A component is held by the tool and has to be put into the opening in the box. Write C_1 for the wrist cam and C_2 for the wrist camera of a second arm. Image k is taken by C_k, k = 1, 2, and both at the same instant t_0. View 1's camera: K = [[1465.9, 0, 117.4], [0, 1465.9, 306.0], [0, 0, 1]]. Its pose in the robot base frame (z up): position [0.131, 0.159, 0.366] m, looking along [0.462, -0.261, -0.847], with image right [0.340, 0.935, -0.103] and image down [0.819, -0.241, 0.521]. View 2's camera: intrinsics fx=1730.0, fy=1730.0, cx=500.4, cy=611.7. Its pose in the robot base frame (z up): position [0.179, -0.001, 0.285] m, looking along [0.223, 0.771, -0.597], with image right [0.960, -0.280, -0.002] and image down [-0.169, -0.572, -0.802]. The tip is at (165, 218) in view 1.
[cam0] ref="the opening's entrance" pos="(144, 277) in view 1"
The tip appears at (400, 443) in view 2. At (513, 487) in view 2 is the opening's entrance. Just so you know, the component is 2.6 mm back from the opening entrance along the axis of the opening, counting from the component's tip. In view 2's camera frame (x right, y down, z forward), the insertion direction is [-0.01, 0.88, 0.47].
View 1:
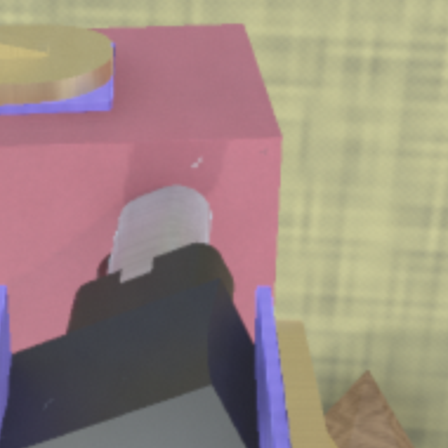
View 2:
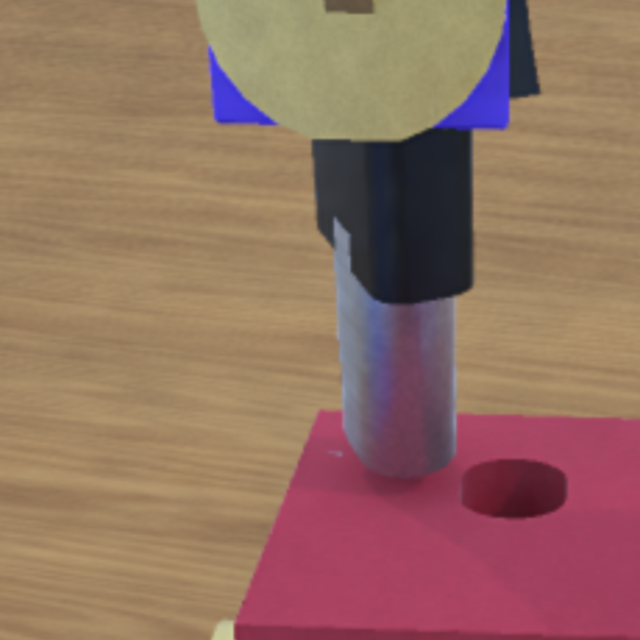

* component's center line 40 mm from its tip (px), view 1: (134, 414)
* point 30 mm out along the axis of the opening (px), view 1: (162, 418)
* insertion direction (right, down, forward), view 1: [-0.05, -0.53, 0.85]
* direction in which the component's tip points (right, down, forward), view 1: [0.10, -0.52, 0.85]
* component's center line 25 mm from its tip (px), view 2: (389, 156)
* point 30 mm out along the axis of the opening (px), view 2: (518, 119)
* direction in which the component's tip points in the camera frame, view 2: [0.00, 0.80, 0.60]
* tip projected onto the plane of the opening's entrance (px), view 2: (400, 473)
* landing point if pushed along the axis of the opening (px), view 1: (163, 208)
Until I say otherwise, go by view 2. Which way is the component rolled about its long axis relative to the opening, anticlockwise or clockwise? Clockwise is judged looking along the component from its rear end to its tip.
anticlockwise
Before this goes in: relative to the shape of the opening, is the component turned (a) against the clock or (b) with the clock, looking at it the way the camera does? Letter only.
a
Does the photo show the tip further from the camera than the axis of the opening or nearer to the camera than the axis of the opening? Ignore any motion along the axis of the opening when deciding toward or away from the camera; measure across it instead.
further
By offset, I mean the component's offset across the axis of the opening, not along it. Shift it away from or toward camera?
Toward
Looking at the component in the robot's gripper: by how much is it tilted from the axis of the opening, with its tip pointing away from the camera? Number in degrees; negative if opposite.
8.7
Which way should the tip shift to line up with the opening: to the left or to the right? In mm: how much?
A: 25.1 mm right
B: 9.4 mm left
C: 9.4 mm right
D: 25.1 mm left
C
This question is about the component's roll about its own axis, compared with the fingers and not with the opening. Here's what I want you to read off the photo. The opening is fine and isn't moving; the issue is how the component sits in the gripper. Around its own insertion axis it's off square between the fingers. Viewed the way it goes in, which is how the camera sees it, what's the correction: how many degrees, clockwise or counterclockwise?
25.4 degrees clockwise
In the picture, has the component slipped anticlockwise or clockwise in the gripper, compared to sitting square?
anticlockwise
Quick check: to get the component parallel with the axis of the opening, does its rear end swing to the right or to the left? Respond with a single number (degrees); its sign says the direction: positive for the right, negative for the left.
0.7
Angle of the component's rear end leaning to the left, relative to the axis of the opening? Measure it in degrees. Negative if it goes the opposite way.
0.7
